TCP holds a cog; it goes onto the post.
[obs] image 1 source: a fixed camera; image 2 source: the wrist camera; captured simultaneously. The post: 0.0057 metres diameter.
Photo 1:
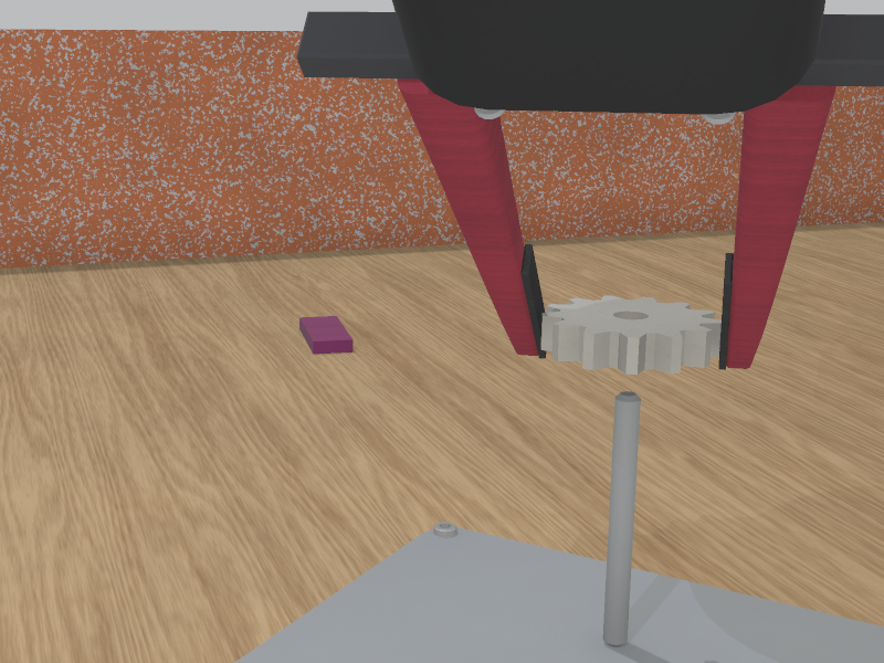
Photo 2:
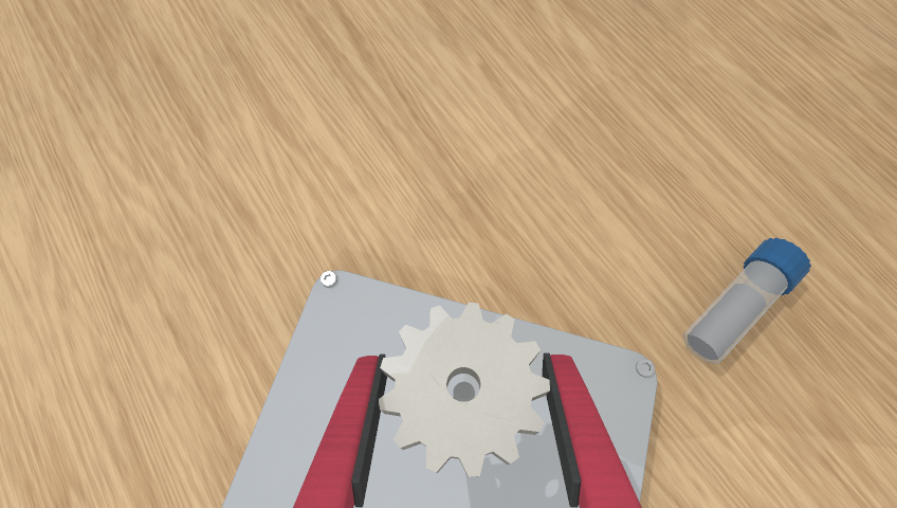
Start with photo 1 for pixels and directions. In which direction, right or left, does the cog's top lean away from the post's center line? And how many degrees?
0°
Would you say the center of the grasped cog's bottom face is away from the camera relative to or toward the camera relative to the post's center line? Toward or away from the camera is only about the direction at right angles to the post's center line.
toward
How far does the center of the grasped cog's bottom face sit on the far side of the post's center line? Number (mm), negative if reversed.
-1
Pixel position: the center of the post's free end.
(628, 393)
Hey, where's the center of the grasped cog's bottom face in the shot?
(629, 349)
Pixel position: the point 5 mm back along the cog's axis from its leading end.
(630, 328)
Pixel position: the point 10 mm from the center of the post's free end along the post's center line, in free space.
(630, 350)
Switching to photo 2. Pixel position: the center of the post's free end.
(464, 392)
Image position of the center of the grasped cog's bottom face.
(463, 389)
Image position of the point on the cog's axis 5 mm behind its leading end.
(463, 386)
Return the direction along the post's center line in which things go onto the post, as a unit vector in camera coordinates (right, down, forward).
[0.02, 0.39, 0.92]
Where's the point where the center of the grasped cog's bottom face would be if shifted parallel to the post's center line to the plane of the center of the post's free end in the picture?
(463, 396)
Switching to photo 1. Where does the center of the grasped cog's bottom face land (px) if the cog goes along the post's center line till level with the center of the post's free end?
(626, 394)
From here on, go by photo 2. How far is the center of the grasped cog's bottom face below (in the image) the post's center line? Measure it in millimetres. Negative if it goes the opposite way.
1
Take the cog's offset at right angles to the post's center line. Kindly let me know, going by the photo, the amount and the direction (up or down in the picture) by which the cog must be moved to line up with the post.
Up, 1 mm
